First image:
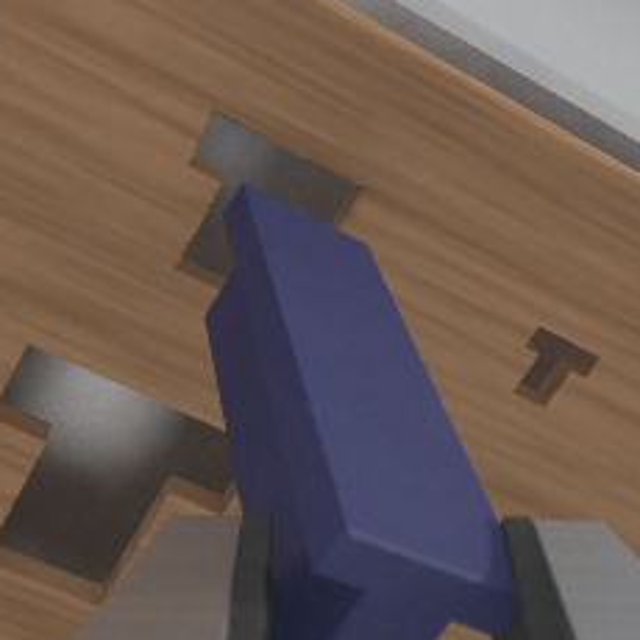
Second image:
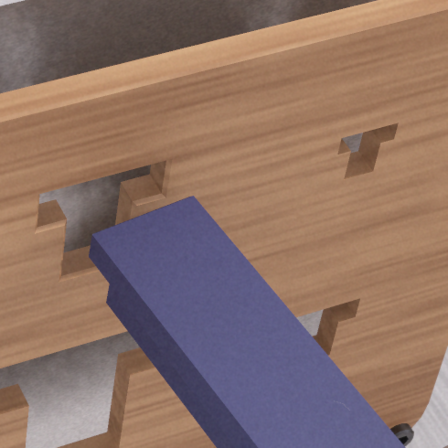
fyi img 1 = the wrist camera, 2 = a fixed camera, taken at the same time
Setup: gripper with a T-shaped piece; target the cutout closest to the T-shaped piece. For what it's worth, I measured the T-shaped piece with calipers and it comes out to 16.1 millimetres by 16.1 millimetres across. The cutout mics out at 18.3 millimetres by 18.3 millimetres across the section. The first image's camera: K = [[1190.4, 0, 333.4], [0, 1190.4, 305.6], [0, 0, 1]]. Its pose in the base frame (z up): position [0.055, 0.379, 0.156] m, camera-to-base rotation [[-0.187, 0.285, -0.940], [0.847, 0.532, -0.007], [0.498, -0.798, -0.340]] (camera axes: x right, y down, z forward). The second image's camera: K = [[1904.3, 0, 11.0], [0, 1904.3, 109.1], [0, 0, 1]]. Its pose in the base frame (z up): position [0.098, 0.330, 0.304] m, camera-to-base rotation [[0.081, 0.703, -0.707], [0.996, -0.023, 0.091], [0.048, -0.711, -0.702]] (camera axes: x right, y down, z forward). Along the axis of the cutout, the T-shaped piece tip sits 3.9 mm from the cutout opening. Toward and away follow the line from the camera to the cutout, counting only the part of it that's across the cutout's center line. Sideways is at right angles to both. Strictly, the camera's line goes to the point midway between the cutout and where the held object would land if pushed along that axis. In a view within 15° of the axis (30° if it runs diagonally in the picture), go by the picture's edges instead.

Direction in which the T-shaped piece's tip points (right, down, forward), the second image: [-0.50, -0.63, 0.59]
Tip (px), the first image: [268, 270]
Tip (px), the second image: [134, 253]
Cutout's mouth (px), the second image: [99, 225]
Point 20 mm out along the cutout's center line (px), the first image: [253, 298]
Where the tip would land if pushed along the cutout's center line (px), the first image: [267, 256]
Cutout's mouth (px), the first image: [250, 222]
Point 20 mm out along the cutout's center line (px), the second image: [163, 335]

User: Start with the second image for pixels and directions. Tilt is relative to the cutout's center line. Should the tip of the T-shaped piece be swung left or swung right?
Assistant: It should be swung right.

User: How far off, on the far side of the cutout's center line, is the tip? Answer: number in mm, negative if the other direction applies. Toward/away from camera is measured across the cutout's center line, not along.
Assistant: 4

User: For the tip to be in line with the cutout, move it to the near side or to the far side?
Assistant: Near side
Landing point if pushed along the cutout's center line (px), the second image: [122, 232]

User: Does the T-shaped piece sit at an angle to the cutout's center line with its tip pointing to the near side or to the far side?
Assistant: Near side

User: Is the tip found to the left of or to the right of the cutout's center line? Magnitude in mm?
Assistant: Right, 2 mm

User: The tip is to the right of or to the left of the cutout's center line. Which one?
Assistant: Right
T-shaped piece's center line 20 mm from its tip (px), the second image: [217, 358]

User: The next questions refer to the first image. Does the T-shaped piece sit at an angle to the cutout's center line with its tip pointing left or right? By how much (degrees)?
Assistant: Left, 6 degrees

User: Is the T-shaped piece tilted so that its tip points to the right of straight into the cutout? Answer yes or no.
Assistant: no
